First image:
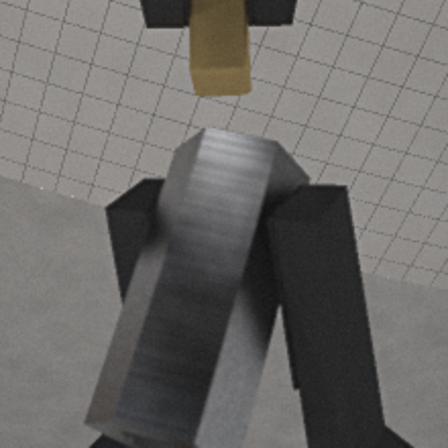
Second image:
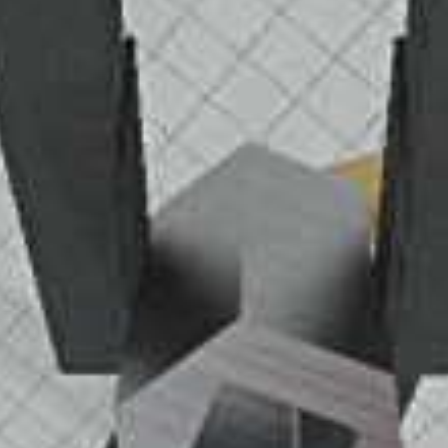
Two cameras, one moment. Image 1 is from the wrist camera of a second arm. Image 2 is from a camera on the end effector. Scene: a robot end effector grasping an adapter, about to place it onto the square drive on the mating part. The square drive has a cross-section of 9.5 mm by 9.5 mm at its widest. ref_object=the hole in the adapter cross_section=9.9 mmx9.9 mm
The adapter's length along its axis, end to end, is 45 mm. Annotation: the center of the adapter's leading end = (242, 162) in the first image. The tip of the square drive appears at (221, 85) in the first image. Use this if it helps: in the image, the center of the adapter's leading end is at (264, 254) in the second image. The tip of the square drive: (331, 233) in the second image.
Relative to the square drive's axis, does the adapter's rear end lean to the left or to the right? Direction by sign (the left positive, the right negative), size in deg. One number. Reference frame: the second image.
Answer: -12
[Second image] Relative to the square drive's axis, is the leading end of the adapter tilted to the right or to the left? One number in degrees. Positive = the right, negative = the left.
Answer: -12
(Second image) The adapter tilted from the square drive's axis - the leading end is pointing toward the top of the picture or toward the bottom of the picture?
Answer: Up
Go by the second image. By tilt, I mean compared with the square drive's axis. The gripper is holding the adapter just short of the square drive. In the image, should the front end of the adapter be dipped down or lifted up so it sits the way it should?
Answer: down
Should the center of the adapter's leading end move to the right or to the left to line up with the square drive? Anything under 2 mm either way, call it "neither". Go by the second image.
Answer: Right
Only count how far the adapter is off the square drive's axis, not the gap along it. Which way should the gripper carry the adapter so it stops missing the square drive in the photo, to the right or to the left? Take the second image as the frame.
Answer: It should carry it to the right.
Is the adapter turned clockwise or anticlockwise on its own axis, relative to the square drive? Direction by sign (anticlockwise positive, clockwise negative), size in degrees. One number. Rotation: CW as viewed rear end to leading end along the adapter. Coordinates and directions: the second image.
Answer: -2
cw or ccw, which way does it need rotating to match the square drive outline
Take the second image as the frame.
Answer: ccw
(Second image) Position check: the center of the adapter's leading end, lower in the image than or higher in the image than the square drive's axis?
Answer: Lower
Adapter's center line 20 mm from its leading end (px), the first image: (208, 279)
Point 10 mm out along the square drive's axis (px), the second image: (312, 243)
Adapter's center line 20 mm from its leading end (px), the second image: (263, 333)
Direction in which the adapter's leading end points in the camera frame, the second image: [-0.02, -0.31, 0.95]
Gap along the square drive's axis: 14 mm
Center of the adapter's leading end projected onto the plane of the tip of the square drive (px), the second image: (294, 239)
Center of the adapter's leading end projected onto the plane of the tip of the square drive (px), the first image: (240, 79)
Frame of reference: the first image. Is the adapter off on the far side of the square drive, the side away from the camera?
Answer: No
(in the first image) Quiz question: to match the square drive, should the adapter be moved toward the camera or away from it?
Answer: Away from it
